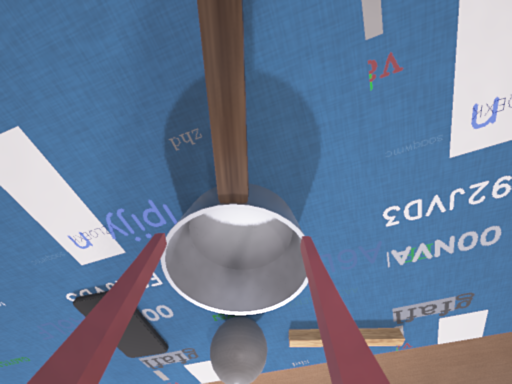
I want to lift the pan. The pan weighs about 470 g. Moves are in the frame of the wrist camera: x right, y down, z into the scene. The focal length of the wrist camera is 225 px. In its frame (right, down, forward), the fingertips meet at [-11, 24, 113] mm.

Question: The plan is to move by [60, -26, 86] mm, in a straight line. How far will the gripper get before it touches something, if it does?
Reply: About 64 mm
